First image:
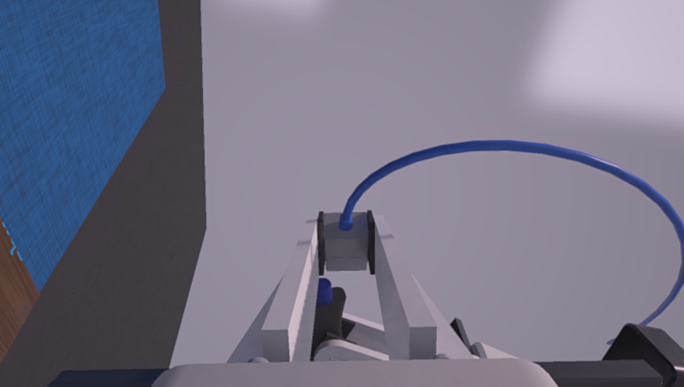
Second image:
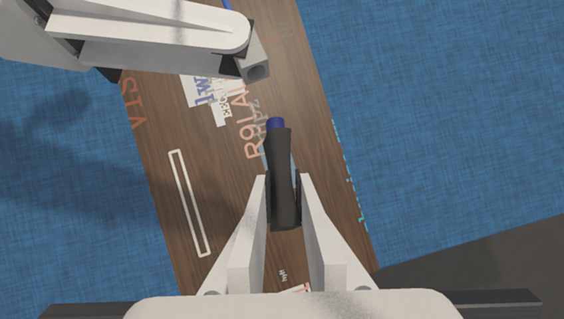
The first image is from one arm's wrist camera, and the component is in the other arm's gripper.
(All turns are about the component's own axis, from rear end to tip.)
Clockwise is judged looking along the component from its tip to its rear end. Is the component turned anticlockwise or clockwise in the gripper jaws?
Anticlockwise
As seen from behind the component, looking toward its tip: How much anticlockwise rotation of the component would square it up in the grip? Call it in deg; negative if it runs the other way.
+13
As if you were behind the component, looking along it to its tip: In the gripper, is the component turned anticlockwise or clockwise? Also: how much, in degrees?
13° clockwise
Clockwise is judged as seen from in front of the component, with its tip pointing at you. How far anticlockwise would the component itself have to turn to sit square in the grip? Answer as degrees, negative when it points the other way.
-13
